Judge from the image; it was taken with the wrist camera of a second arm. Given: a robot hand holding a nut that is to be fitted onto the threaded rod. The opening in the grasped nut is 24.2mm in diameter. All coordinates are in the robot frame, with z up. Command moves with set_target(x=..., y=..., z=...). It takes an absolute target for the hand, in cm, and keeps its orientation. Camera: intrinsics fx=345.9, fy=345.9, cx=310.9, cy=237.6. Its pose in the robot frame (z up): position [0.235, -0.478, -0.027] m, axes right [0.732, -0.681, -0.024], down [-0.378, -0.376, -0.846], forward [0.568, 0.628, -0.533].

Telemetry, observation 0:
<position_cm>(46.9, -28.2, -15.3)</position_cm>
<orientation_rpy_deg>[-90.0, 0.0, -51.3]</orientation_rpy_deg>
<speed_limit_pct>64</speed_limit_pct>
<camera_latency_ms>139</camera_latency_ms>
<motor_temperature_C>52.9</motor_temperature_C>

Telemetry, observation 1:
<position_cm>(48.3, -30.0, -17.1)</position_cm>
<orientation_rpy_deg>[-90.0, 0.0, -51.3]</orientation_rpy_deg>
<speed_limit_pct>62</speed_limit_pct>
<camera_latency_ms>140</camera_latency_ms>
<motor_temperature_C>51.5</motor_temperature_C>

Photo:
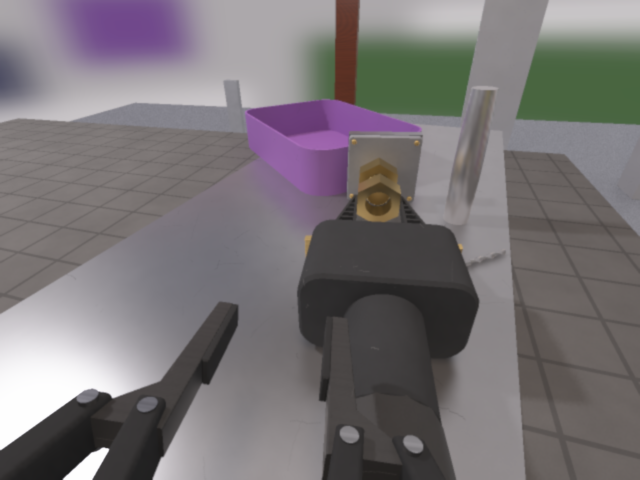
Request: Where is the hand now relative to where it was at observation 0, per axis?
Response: (1.4, -1.8, -1.8)

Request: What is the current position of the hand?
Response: (48.3, -30.0, -17.1)

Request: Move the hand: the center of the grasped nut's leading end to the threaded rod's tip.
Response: set_target(x=48.3, y=-30.0, z=-17.1)
